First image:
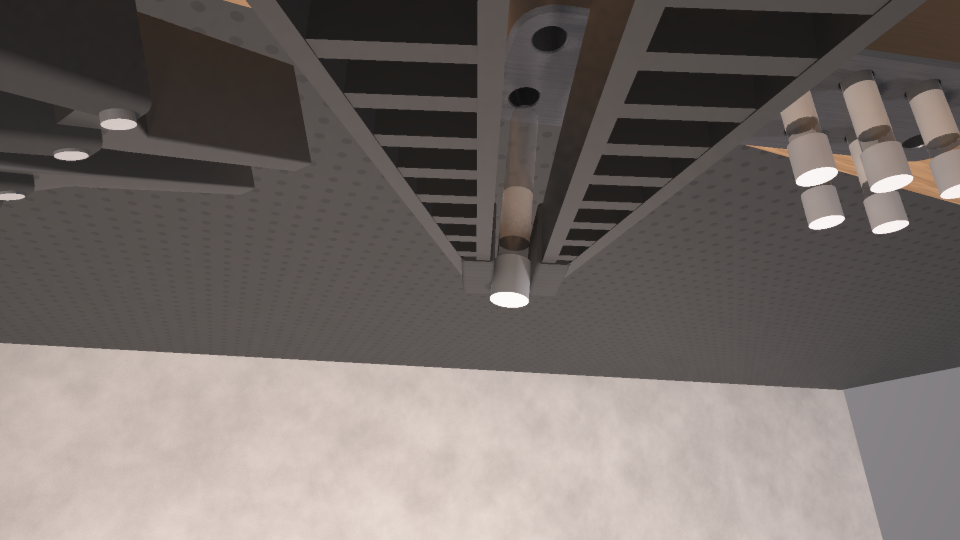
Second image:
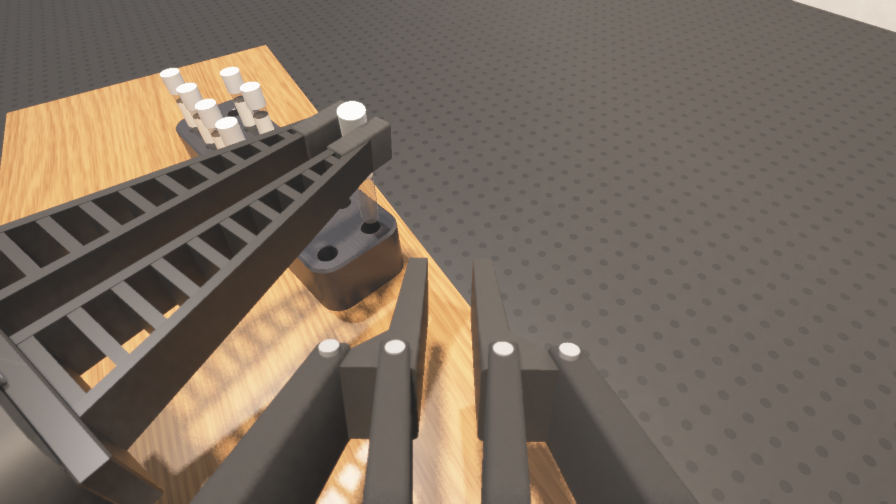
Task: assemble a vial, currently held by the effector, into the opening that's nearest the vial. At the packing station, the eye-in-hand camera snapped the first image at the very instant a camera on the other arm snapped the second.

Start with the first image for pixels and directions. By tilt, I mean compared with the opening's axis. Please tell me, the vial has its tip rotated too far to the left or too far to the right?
Too far to the right.
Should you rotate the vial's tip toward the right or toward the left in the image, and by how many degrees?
Toward the left, 7°
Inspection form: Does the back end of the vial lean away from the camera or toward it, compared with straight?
The back end leans 5° toward the camera.
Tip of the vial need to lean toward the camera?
Yes
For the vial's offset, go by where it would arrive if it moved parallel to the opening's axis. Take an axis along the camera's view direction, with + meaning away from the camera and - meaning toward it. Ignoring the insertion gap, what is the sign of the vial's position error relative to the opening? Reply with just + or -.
+
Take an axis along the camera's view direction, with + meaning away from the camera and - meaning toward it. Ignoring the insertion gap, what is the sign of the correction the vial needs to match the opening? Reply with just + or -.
-
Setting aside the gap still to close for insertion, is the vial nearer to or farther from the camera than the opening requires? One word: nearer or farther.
farther
